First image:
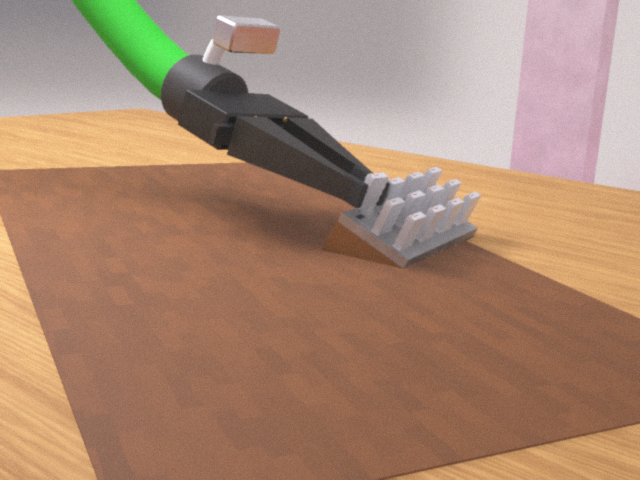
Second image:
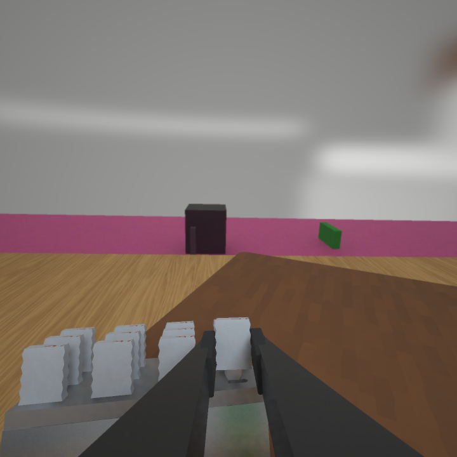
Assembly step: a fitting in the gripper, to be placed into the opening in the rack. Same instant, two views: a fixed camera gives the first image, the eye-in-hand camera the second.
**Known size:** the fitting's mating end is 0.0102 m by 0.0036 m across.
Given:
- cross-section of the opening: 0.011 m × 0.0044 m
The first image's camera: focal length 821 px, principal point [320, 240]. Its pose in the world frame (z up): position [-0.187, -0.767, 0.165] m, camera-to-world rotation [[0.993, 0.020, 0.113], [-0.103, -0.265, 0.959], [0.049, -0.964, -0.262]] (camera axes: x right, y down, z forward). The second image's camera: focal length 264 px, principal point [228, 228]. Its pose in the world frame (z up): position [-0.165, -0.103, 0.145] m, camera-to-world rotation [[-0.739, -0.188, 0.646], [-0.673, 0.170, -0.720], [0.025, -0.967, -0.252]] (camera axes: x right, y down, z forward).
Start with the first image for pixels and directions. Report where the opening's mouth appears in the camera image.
[360, 216]
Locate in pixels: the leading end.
[361, 211]
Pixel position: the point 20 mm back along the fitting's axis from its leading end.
[372, 188]
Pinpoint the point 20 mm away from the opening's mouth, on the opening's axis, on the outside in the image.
[371, 193]
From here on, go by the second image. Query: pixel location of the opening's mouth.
[237, 381]
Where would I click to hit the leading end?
[234, 378]
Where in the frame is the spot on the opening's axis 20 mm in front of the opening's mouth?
[236, 342]
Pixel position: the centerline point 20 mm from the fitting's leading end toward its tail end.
[233, 339]
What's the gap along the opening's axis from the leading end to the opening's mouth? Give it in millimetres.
2.2 mm
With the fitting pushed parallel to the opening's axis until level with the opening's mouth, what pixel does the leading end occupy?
[234, 383]
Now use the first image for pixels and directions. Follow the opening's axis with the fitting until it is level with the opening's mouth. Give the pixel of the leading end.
[359, 214]
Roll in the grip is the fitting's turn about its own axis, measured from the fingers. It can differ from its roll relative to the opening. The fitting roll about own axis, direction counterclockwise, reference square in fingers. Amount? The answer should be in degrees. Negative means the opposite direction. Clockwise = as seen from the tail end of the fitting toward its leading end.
0
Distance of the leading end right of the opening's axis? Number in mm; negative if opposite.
-1.1
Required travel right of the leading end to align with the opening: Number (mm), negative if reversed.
1.1
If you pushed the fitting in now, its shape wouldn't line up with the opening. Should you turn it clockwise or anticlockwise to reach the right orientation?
Turn it anticlockwise.
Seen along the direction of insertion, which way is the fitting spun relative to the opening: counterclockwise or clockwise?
It's spun clockwise.
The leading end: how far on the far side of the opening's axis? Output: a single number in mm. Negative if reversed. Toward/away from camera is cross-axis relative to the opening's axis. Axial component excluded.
3.0
